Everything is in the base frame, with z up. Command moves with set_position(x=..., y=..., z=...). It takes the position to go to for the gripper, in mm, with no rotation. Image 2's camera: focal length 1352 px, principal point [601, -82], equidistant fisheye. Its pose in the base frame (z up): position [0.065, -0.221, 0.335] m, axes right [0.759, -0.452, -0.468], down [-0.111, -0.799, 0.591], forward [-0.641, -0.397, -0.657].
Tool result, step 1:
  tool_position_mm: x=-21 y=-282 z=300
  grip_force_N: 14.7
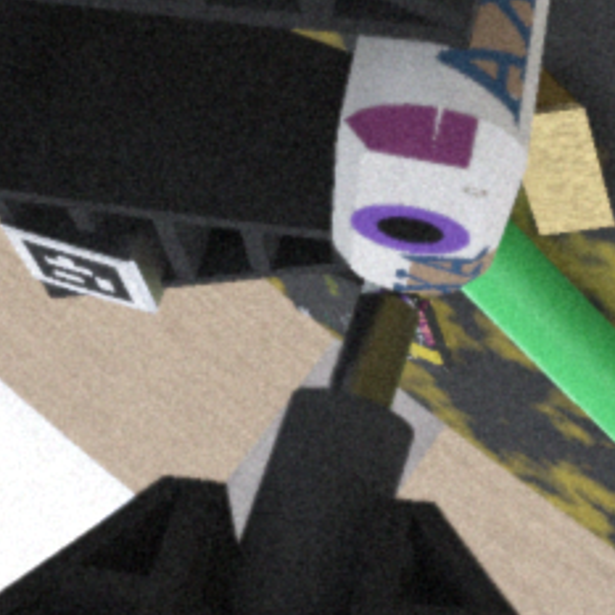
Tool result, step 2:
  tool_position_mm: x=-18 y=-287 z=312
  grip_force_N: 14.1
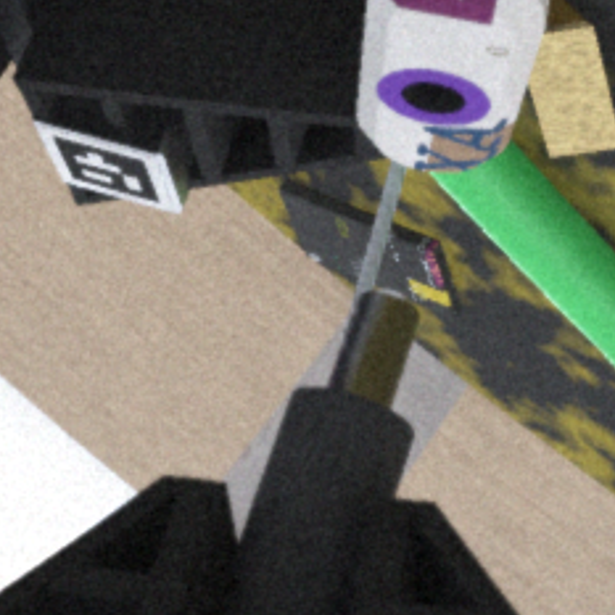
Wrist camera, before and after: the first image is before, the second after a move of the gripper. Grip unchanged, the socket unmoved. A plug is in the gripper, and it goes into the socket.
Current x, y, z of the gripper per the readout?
x=-18 y=-287 z=312
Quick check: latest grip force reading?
14.1 N
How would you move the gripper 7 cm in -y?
set_position(x=-18, y=-357, z=312)
